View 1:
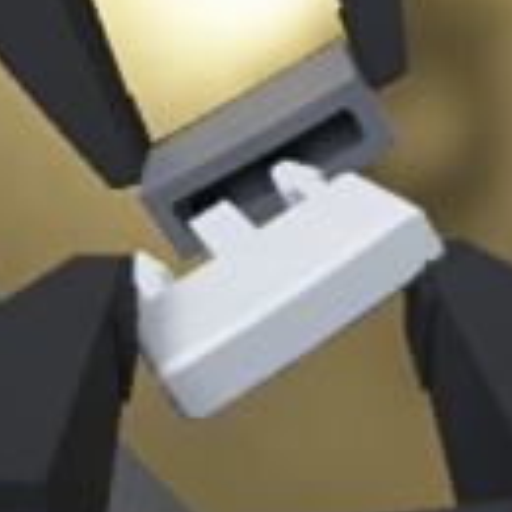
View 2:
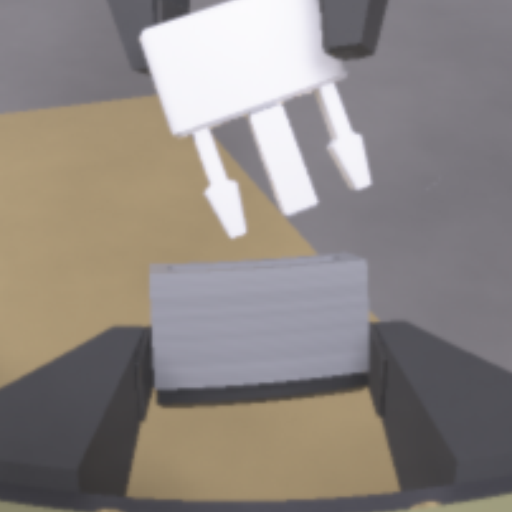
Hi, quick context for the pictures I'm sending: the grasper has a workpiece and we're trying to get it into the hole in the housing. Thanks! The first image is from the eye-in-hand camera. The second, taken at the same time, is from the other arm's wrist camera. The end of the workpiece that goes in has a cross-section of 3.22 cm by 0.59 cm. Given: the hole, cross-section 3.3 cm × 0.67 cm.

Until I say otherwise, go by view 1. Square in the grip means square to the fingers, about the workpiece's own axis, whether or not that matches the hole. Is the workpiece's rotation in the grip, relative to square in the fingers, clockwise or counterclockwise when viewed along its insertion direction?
Counterclockwise
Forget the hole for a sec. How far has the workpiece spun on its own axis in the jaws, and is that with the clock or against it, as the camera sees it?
28.9 degrees against the clock
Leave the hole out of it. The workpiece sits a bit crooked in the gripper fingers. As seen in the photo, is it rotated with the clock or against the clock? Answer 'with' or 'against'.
against
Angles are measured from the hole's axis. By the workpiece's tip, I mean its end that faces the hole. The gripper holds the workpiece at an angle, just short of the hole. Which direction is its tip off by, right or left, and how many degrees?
Left, 14.8 degrees
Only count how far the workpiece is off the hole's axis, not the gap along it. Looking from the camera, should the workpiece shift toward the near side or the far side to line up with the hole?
Near side
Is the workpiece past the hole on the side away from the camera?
Yes
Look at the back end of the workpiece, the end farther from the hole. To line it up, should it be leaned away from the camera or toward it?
Away
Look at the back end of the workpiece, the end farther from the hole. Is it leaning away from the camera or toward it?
Toward it
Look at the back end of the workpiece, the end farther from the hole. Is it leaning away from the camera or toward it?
Toward it
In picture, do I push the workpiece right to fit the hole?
Yes
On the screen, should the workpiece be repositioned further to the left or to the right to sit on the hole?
It should be repositioned further to the right.
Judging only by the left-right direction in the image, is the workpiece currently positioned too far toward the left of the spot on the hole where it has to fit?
Yes
